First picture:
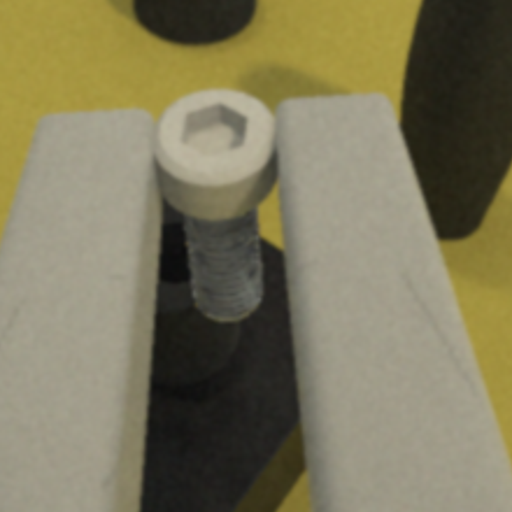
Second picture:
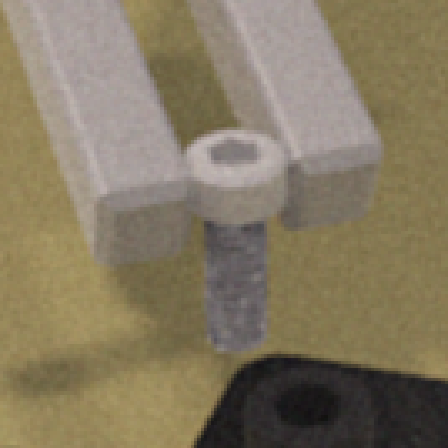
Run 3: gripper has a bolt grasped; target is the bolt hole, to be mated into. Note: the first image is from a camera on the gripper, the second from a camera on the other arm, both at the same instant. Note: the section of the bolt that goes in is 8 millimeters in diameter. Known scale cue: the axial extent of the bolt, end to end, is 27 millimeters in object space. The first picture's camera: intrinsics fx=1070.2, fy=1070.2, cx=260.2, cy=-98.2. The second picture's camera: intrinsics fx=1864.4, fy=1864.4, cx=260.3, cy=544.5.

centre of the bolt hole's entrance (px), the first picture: (177, 252)
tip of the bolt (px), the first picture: (227, 291)
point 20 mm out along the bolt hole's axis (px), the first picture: (178, 140)
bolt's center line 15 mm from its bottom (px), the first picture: (220, 205)
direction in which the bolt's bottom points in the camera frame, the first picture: [0.03, 0.81, 0.58]
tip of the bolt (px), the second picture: (237, 336)
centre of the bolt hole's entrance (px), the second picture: (308, 404)
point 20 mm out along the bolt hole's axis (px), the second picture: (297, 276)
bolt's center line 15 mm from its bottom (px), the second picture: (236, 236)
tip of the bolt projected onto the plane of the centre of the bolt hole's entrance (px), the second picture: (241, 372)
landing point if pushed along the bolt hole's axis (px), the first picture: (226, 322)
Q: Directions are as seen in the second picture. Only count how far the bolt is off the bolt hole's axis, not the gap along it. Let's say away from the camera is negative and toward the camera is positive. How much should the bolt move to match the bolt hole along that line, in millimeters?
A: +7.8 mm
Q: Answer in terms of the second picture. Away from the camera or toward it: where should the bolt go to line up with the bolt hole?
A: Toward it
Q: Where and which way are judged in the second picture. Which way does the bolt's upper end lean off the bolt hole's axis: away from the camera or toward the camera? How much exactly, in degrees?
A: 2 deg away
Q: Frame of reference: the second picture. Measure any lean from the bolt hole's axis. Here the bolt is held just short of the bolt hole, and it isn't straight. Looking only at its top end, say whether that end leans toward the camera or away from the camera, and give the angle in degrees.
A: Away from the camera, 2°
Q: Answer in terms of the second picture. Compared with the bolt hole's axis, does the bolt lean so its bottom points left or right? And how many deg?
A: 4 deg left
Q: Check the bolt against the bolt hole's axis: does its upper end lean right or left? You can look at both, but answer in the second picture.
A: right
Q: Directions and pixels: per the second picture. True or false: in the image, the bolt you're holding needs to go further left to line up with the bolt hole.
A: False
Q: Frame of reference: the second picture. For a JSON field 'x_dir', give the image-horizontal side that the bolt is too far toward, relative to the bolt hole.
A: left
